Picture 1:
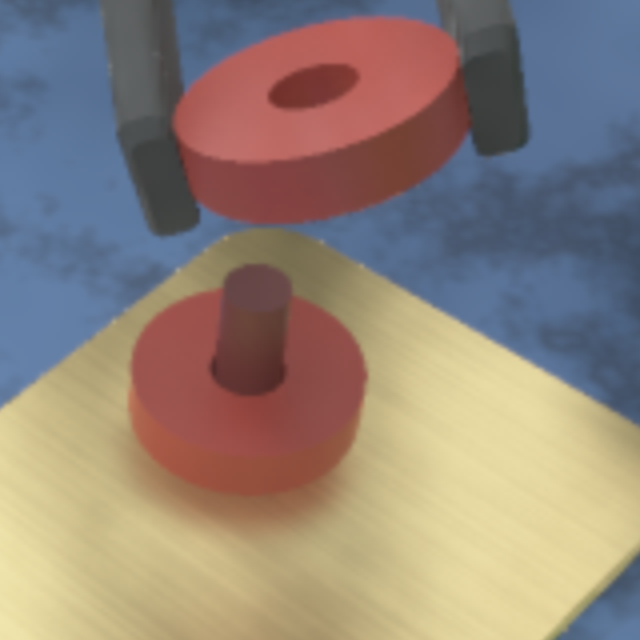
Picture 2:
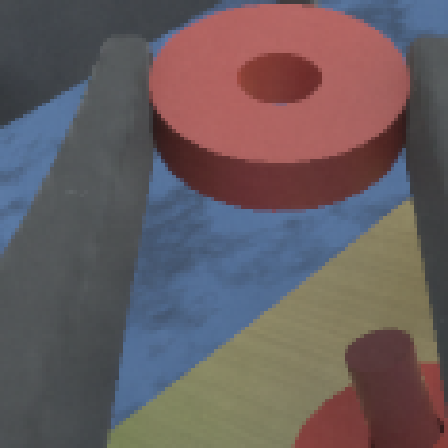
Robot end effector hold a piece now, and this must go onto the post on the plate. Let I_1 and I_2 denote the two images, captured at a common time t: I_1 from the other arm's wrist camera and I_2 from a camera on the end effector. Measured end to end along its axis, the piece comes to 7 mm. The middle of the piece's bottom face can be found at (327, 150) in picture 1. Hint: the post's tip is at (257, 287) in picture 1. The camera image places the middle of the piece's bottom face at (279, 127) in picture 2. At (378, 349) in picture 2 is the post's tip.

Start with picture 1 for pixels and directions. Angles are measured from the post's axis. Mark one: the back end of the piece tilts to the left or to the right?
left
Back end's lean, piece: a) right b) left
b
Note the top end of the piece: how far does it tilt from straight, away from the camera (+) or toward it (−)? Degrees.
11°
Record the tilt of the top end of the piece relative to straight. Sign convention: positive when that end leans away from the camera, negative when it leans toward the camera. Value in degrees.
11°
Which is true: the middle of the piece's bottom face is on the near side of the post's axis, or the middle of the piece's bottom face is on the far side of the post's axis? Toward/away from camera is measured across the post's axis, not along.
Near side
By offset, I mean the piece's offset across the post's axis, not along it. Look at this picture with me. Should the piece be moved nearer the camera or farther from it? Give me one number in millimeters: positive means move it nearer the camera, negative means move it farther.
-7.6 mm
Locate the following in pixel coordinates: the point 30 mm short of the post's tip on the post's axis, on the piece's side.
(281, 75)
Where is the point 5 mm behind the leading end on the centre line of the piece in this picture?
(317, 106)
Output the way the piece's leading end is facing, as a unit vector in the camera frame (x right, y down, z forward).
[0.31, 0.75, 0.58]
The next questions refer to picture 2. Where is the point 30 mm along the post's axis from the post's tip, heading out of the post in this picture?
(307, 130)
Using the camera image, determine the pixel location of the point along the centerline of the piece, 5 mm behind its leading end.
(279, 93)
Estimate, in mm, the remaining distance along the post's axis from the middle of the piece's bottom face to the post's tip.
27.1 mm
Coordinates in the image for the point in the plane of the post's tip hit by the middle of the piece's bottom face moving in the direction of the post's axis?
(342, 317)
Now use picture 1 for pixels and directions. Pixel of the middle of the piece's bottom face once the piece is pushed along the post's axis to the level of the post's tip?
(300, 339)
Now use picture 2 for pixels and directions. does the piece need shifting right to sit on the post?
yes
